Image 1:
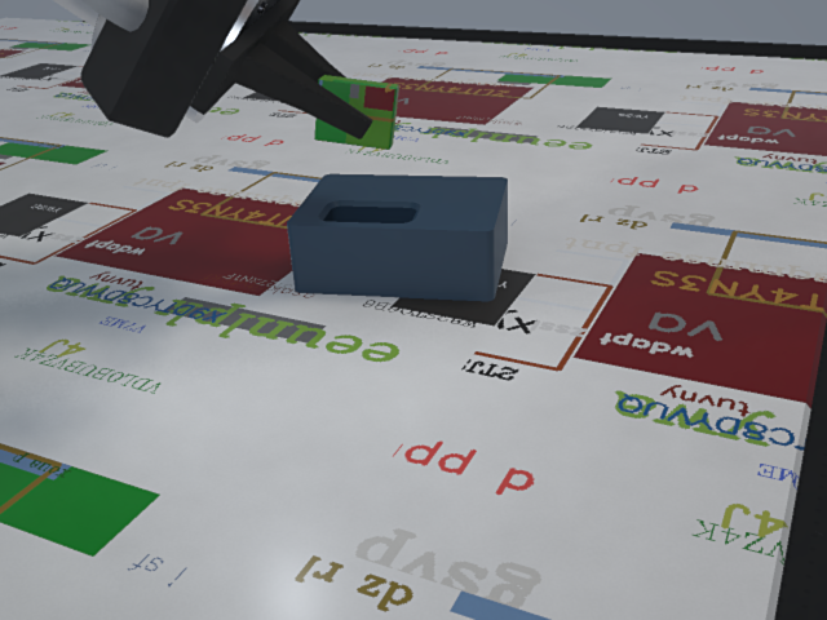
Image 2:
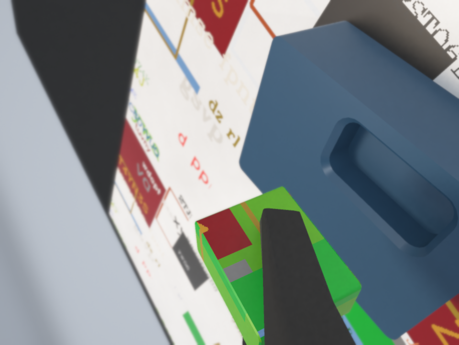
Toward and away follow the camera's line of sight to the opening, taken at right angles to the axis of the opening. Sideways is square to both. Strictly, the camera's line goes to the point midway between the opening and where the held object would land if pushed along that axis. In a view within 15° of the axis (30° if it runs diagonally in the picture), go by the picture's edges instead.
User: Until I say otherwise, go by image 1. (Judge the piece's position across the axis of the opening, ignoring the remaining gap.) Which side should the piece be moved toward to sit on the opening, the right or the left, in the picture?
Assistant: right
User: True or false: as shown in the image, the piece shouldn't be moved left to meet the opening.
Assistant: True
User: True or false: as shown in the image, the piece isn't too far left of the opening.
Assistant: False
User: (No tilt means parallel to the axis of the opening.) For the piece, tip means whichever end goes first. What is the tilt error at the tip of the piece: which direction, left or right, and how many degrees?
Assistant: Left, 9.8°
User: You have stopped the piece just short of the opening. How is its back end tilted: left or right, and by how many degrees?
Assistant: Right, 9.8°
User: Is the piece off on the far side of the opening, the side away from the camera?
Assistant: Yes
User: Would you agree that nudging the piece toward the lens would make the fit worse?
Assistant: No
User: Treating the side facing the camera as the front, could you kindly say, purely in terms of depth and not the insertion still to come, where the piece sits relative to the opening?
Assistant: Behind it
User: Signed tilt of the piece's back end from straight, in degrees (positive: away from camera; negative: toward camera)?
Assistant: +6.1°
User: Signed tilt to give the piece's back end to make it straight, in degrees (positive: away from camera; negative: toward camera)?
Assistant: -6.1°
